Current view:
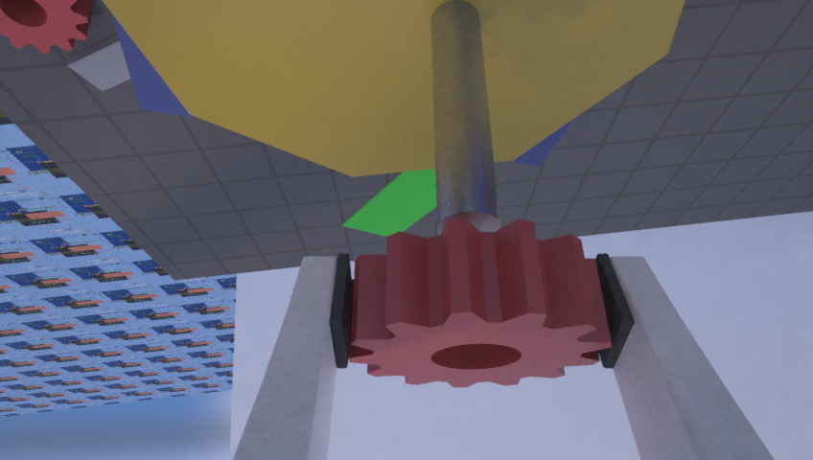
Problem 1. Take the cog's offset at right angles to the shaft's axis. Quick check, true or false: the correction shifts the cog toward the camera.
True
